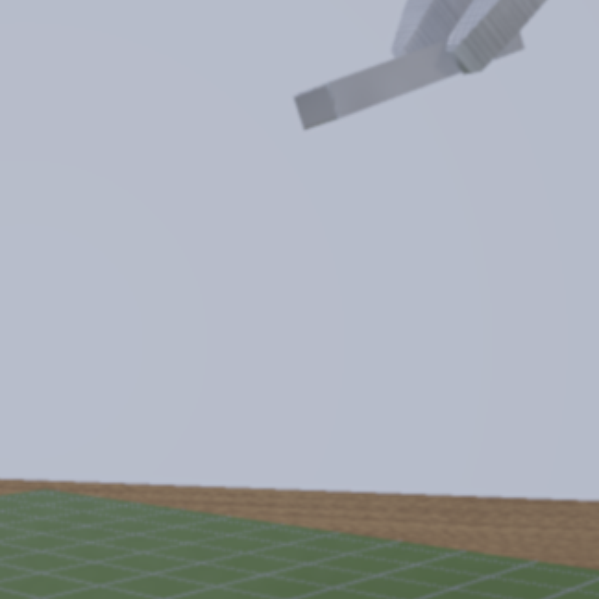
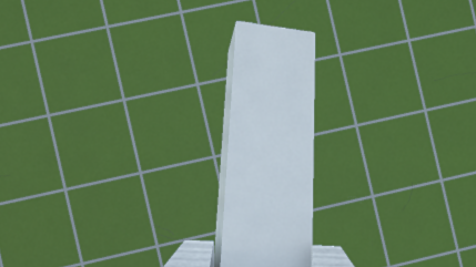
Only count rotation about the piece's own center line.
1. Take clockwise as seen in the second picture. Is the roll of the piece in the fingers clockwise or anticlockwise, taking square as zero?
clockwise
